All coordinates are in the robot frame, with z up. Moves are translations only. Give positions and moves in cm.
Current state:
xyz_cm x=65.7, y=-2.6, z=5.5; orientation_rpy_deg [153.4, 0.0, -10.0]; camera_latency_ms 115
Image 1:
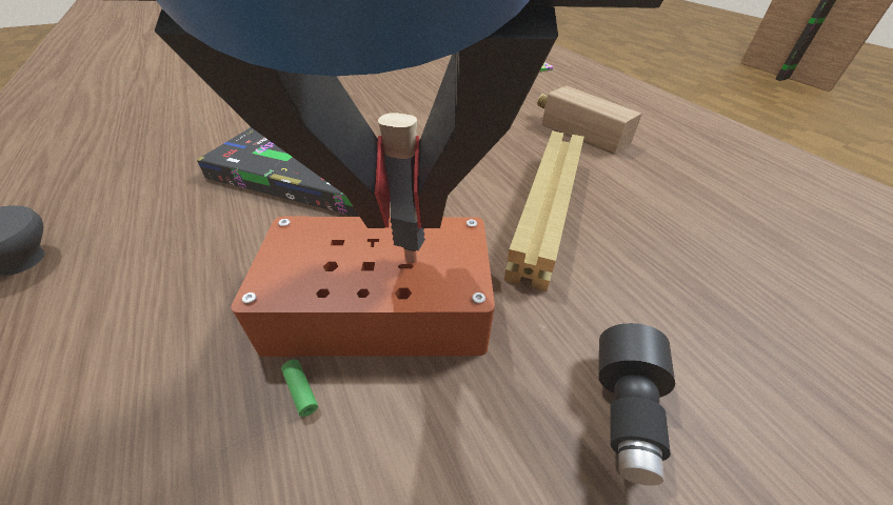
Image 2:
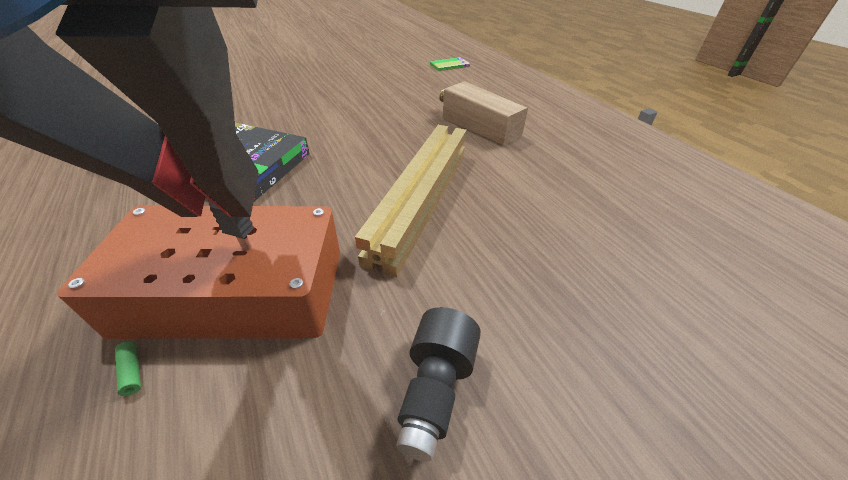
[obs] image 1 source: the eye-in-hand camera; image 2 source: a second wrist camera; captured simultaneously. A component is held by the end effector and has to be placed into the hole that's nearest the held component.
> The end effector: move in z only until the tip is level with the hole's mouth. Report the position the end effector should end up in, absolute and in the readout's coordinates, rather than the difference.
x=65.7, y=-2.6, z=5.5

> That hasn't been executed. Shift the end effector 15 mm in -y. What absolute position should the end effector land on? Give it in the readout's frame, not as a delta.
x=65.7, y=-4.1, z=5.5

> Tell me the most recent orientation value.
[153.4, 0.0, -10.0]
